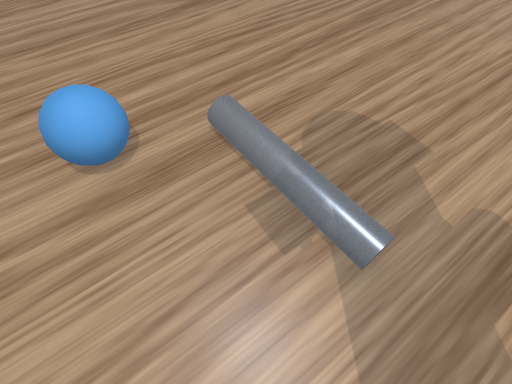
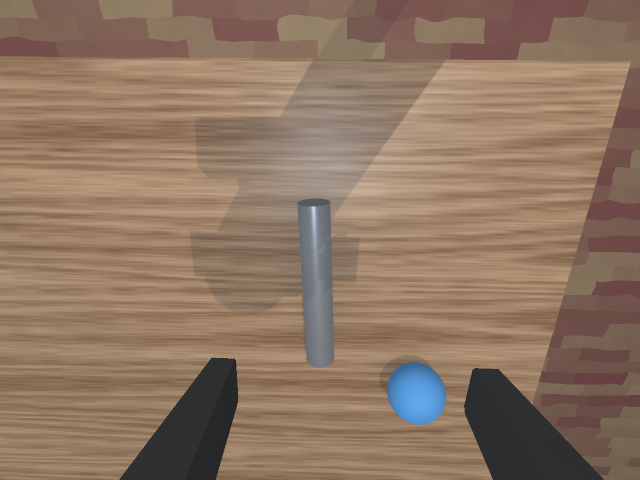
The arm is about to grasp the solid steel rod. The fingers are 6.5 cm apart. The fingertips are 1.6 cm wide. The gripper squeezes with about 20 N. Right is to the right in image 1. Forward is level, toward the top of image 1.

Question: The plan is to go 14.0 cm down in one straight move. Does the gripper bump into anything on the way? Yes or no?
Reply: No
